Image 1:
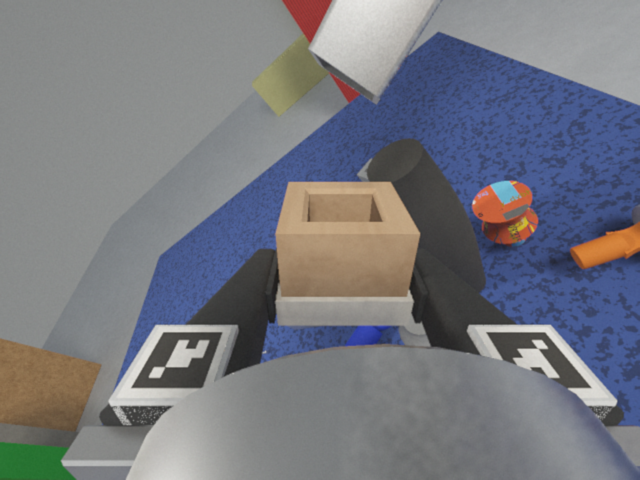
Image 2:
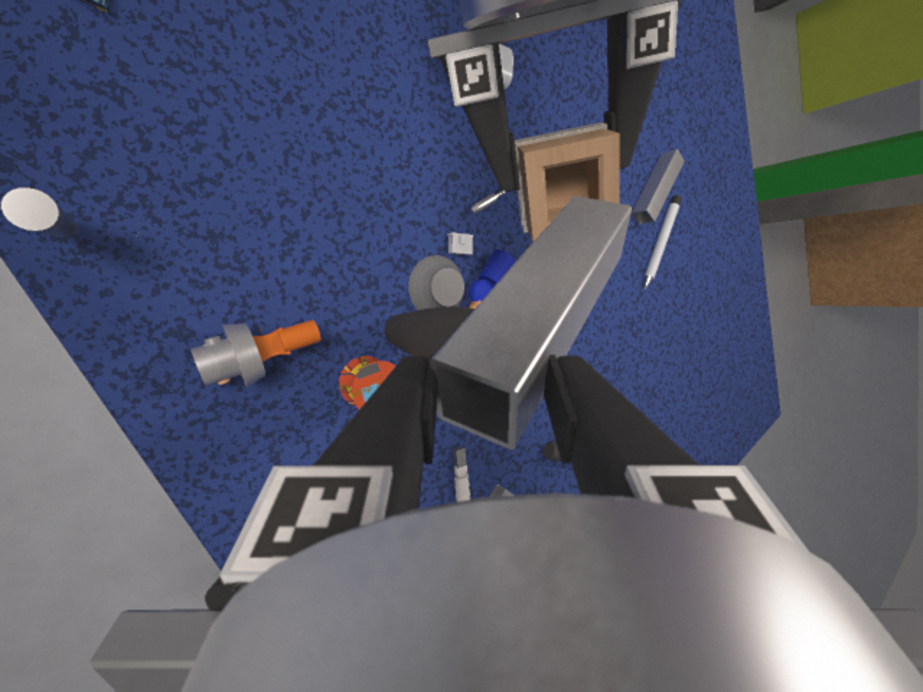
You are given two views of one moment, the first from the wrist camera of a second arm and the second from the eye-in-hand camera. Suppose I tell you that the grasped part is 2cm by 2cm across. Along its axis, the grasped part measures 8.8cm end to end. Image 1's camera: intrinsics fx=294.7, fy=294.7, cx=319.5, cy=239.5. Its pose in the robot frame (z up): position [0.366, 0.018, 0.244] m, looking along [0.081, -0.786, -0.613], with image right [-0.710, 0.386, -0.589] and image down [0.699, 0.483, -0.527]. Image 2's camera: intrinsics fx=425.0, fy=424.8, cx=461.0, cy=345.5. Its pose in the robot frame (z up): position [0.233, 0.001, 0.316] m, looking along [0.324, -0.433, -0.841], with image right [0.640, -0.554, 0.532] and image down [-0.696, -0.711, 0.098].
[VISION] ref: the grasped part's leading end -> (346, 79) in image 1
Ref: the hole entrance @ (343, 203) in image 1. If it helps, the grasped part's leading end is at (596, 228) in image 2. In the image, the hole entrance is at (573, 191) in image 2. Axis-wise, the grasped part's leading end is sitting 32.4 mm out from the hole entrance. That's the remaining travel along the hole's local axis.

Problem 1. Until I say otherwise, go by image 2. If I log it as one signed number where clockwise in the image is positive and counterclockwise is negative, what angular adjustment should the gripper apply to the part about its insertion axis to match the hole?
-11°
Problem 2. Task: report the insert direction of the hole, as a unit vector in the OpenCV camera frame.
[0.00, -0.52, 0.85]
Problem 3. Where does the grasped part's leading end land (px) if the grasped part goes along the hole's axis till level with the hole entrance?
(574, 206)
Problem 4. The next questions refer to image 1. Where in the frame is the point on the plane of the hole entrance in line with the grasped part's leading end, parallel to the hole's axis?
(341, 196)
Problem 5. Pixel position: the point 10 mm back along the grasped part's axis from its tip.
(368, 40)
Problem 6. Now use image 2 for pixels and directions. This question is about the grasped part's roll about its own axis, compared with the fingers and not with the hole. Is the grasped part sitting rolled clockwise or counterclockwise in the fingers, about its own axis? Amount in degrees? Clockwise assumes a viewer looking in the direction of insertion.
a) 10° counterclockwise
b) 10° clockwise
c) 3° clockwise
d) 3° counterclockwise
d
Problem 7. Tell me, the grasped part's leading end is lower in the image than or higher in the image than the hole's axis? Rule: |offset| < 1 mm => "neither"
lower
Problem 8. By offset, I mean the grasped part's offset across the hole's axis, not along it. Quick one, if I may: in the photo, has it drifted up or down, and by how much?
Down, 5.6 mm
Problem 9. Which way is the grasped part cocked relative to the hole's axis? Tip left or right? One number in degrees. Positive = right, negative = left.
30
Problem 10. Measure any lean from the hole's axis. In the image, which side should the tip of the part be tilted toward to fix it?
Left
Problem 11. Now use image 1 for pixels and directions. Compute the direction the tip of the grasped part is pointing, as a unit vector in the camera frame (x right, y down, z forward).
[-0.52, 0.77, 0.37]
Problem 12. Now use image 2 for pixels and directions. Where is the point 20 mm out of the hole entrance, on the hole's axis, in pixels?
(586, 203)
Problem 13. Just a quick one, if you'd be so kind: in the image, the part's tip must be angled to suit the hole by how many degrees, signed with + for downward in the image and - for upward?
+11°
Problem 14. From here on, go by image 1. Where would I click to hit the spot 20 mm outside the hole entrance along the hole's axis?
(346, 134)
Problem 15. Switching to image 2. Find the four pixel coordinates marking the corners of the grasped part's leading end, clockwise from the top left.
(571, 195), (632, 205), (620, 260), (564, 248)
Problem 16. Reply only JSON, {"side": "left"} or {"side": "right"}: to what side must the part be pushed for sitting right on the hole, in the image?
{"side": "left"}
